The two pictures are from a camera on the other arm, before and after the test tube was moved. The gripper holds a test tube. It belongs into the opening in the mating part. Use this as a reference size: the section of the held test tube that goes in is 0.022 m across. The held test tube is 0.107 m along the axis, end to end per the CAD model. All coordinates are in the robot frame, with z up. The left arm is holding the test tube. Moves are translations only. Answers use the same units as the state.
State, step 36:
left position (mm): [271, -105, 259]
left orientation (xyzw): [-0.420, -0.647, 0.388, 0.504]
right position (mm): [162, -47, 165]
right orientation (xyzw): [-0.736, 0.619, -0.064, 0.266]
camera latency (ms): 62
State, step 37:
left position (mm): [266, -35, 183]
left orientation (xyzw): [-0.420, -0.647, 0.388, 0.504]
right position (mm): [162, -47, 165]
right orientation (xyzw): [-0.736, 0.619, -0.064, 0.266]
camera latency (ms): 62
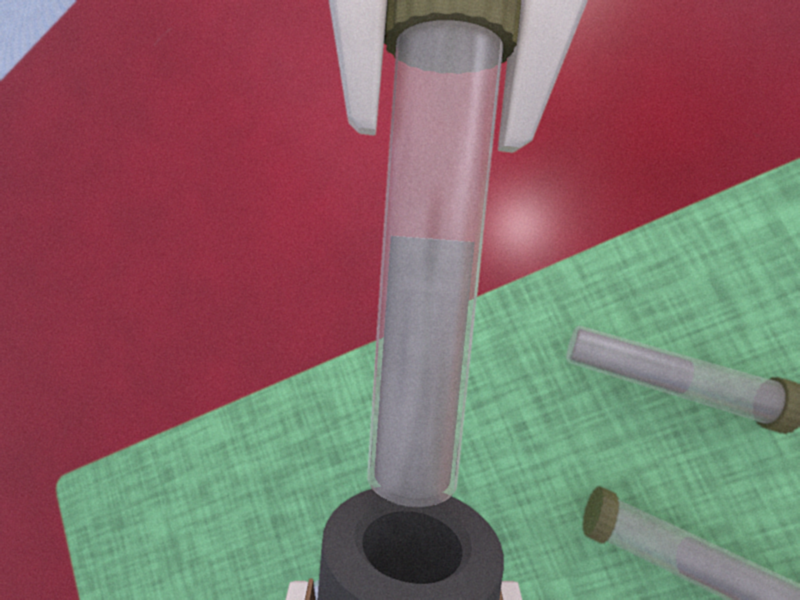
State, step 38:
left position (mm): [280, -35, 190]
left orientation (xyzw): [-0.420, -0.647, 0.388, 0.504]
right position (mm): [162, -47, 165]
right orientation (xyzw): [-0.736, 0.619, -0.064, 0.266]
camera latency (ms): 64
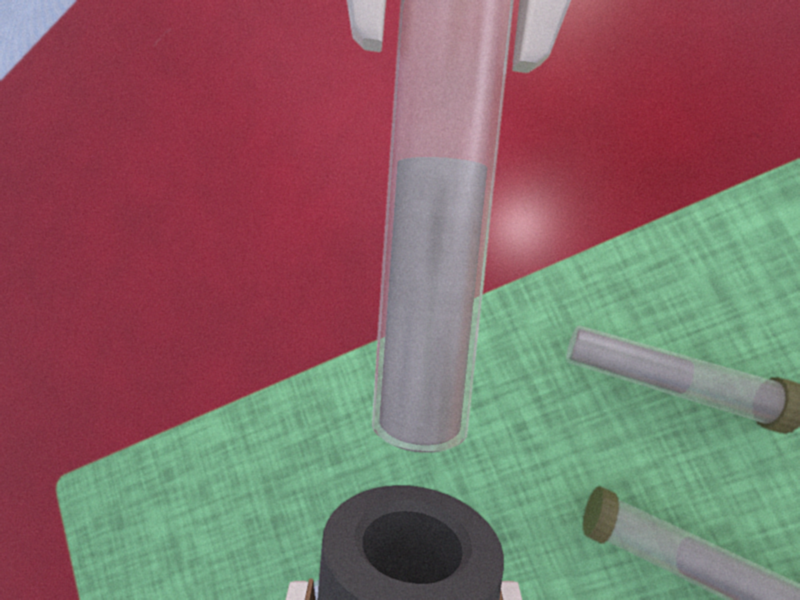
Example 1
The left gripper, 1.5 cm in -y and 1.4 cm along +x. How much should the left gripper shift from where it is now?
[14, -15, 0]
